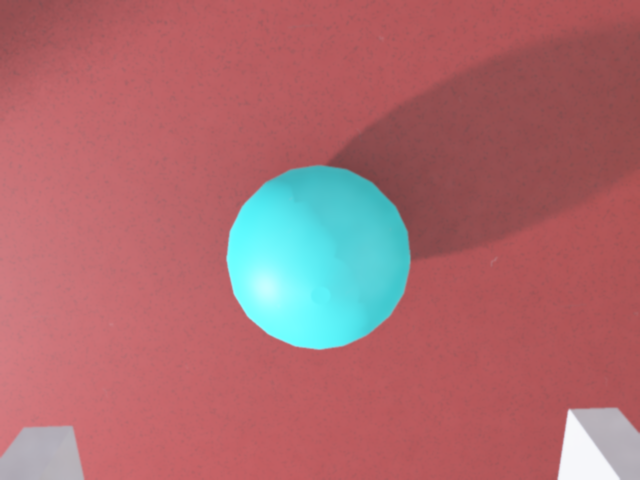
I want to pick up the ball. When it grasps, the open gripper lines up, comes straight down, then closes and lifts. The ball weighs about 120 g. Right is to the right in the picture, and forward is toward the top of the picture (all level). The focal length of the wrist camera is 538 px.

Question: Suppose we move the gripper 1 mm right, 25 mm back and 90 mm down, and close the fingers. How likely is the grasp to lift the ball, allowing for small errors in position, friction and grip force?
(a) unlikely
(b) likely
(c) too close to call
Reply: a

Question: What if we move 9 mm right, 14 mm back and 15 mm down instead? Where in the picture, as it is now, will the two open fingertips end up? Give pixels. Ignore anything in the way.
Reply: [150, 470] and [561, 456]
